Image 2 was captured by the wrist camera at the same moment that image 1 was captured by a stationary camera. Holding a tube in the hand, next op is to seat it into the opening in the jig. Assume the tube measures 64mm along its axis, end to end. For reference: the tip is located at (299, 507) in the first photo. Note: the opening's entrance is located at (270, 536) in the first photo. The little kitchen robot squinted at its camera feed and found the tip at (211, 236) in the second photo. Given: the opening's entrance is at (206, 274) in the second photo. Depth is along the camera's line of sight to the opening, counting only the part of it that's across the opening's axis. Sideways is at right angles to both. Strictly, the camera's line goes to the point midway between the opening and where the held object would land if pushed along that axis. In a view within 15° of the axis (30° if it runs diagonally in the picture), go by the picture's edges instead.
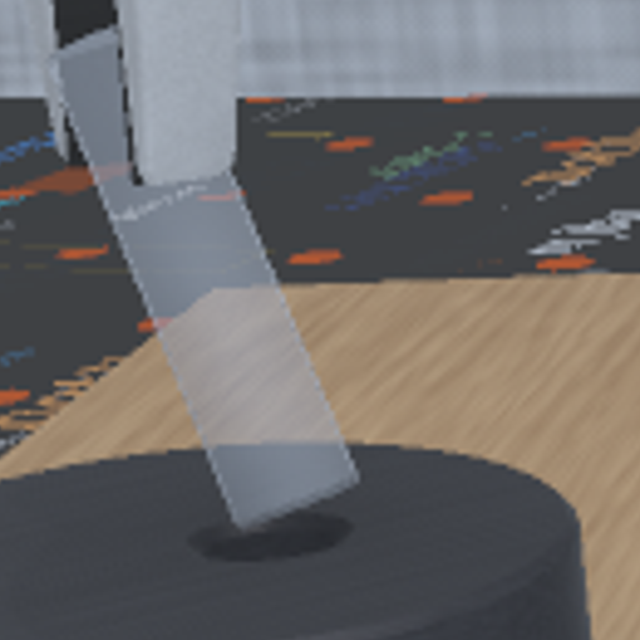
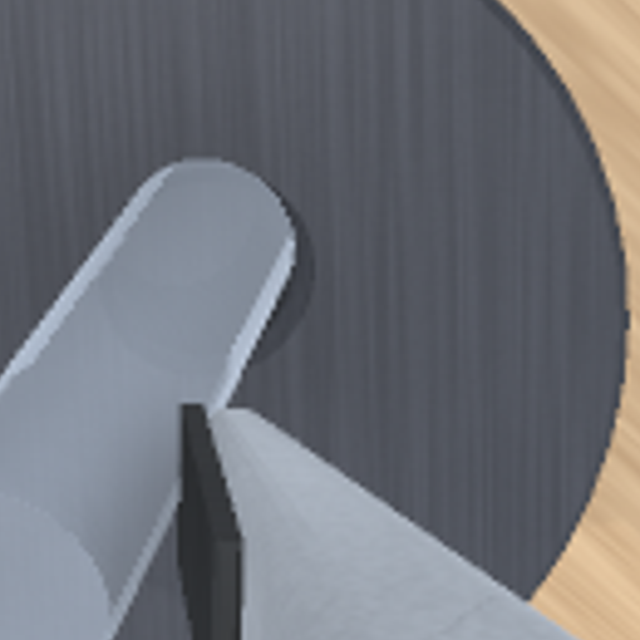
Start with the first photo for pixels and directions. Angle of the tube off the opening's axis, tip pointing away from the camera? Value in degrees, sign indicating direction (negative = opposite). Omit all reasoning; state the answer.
-15
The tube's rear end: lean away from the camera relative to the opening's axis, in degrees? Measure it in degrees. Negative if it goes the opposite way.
15
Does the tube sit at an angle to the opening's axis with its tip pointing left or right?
Right
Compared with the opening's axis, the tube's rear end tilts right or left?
Left
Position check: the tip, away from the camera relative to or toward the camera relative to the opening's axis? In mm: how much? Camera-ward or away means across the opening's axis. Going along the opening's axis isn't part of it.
Away, 1.7 mm
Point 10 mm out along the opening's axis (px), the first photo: (261, 458)
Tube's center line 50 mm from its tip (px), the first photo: (147, 137)
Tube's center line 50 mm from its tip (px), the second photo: (54, 495)
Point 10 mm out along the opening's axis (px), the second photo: (220, 301)
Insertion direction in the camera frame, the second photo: [-0.07, -0.26, 0.96]
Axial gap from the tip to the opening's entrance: 2.9 mm
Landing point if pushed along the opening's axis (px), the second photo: (207, 230)
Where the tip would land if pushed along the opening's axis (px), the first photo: (302, 529)
